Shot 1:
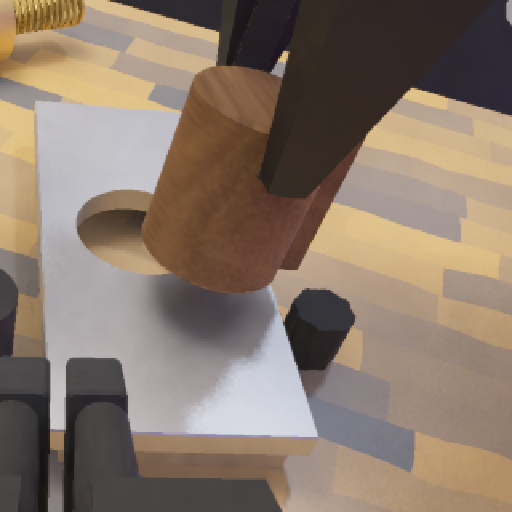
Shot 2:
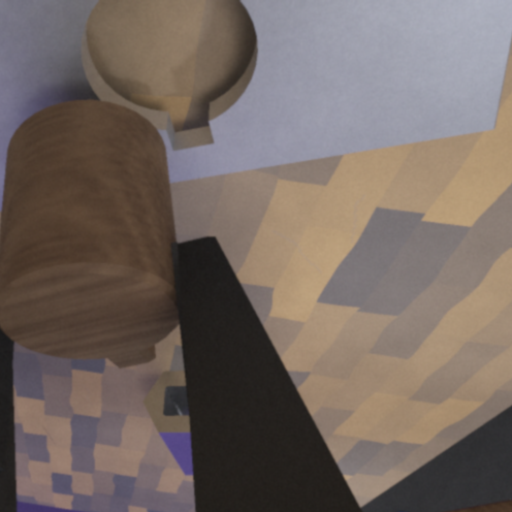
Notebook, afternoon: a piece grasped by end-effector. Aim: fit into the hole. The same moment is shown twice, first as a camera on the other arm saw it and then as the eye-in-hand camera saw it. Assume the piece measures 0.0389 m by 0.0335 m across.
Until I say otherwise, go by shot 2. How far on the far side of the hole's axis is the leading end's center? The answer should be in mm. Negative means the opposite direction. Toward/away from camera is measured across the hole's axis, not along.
+19.9

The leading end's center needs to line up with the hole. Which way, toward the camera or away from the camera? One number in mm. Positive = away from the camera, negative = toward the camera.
-19.9

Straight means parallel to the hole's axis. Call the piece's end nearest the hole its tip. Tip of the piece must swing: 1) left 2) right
2

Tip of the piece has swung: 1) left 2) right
1

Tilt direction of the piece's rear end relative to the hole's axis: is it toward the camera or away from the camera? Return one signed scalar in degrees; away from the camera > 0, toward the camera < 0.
+3

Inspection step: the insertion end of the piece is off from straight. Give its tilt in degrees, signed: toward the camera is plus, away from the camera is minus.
3°

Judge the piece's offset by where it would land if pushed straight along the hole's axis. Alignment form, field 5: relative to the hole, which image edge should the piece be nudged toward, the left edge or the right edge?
Right edge

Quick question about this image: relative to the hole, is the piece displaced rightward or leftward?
It's displaced leftward.

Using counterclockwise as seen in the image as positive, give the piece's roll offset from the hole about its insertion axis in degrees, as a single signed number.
4

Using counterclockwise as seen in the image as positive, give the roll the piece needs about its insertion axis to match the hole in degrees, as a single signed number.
-4
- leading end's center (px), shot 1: (207, 253)
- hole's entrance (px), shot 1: (140, 229)
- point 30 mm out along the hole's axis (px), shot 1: (163, 130)
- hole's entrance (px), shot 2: (167, 58)
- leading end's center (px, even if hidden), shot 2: (87, 159)
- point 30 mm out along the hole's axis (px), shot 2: (154, 162)
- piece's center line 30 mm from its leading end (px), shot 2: (88, 278)
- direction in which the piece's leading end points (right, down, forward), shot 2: [-0.03, -0.84, 0.54]
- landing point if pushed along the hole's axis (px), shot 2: (94, 127)
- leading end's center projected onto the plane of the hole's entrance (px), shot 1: (196, 285)

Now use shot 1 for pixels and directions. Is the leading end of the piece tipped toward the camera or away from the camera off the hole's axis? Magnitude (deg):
toward, 9°

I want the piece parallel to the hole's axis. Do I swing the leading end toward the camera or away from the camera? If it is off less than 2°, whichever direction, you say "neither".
away
